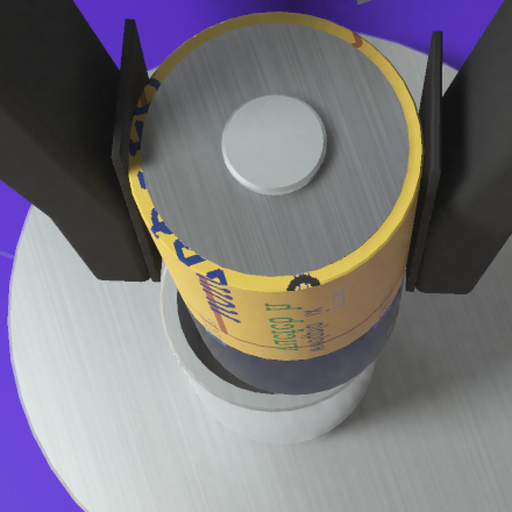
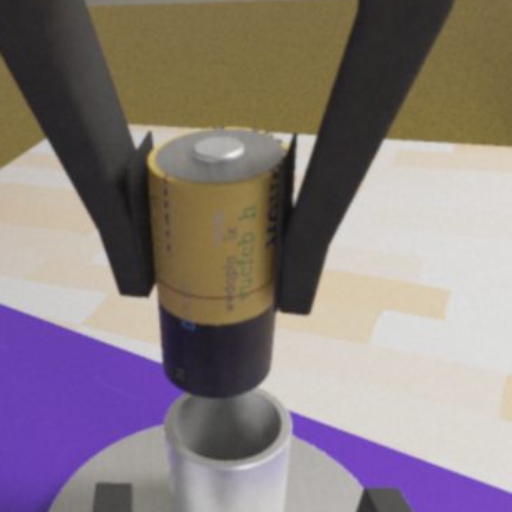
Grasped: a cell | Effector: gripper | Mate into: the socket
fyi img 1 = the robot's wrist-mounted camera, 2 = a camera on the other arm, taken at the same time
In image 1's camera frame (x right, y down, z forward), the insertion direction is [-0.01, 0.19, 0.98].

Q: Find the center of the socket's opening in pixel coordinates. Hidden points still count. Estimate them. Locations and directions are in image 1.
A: (274, 297)
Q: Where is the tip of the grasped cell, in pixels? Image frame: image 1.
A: (296, 293)
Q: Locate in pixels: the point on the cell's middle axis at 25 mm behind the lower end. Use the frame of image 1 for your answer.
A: (287, 233)
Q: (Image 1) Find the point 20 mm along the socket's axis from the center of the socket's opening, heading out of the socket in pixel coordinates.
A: (270, 260)
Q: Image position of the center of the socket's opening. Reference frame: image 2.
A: (226, 421)
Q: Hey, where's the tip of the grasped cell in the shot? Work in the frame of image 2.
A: (216, 362)
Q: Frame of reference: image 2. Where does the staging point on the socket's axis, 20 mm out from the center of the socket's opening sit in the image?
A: (226, 359)
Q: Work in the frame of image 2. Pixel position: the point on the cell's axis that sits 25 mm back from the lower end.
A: (217, 272)
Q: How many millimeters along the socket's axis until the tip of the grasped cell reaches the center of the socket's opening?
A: 16.0 mm
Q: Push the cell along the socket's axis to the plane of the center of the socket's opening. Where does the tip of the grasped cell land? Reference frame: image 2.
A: (217, 411)
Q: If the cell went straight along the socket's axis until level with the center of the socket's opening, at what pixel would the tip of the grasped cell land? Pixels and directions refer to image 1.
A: (297, 319)
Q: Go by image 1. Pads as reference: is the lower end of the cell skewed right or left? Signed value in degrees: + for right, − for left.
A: 1
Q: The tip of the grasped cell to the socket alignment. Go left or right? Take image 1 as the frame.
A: Left
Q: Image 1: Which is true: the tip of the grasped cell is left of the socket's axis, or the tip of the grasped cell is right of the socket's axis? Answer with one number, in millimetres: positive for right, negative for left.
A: 3.1
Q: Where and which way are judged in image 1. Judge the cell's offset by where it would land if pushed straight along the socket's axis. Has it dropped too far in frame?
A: Yes
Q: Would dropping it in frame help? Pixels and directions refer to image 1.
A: No
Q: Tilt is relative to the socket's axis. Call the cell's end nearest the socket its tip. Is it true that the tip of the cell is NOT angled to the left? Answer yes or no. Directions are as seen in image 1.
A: yes
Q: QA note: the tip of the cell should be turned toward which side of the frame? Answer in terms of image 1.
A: Left
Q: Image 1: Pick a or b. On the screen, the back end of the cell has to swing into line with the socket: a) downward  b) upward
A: a
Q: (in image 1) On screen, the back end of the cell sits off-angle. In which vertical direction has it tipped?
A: Up
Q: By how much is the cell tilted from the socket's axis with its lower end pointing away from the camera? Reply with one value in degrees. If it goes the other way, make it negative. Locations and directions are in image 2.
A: 2
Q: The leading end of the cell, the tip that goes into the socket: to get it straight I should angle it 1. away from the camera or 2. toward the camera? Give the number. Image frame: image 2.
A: 2
